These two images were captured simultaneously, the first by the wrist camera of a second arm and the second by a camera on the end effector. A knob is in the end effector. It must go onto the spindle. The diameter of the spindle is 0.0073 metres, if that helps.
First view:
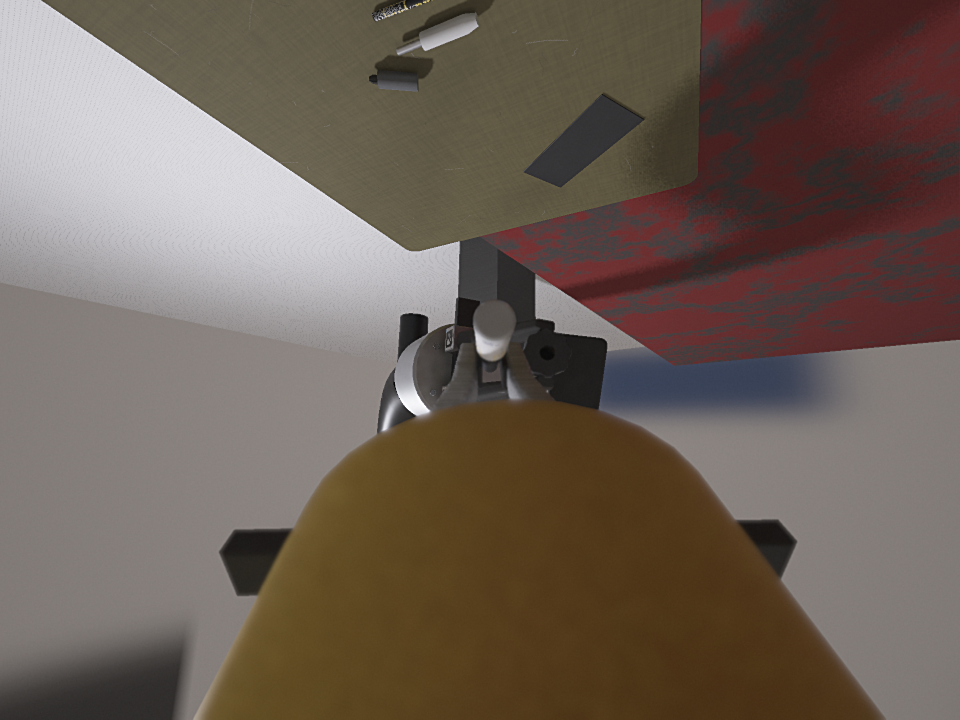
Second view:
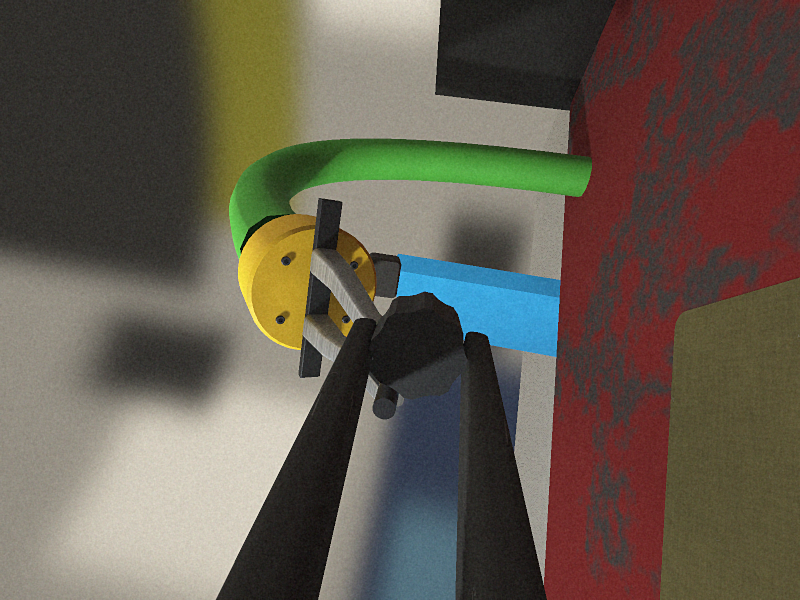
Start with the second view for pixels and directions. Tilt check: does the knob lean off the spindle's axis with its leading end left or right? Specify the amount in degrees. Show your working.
Leading end at [419, 332]
10 mm back along its center line: [418, 345]
If it were straight, that would be at [417, 345]
The difference has a component of 1.0 px right
At about 3.89 px/mm, that's 1.0 / 3.89 = 0.3 mm
Its back end leans asin(0.3 / 10) = 2° that way, so its leading end points left
Answer: 2° left
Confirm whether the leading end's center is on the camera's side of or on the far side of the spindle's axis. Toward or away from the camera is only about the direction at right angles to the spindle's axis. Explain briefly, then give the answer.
Leading end at [419, 332], spindle at [384, 408]
Gap along the axis ≈ 3.1 mm
Pushed straight on, it lands at [419, 328]
Its miss has a component of 85.8 px towards the camera
Scale that way ≈ 3.06 px/mm
Offset = 85.8 / 3.06 = 28.0 mm
Answer: camera's side
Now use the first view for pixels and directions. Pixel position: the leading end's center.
[547, 352]
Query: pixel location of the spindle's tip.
[489, 364]
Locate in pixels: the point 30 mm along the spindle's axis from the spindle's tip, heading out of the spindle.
[489, 372]
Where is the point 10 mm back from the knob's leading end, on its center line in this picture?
[544, 355]
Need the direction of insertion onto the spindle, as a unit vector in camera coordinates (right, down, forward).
[-0.01, -0.14, -0.99]
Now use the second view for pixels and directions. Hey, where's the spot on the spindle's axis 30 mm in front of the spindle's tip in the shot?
[367, 475]
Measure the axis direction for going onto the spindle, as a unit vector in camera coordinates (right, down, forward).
[0.09, -0.26, 0.96]
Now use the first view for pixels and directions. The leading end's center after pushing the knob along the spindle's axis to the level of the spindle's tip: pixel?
[548, 351]
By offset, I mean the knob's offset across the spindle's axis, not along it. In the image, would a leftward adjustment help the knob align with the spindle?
Yes
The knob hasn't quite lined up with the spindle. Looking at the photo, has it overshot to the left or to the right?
It has overshot to the right.
